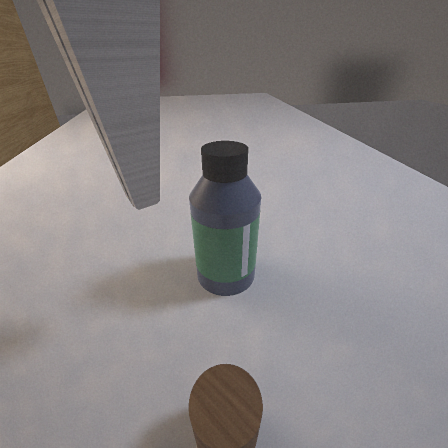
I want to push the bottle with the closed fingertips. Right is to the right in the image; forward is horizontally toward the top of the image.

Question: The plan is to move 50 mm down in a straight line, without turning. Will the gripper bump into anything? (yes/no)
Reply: no
